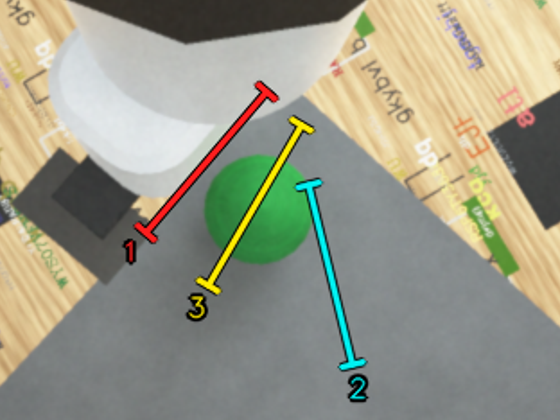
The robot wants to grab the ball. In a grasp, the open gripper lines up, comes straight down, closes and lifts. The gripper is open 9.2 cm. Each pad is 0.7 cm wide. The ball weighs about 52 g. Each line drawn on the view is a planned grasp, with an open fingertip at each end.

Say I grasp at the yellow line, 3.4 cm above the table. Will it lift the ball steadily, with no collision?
Yes
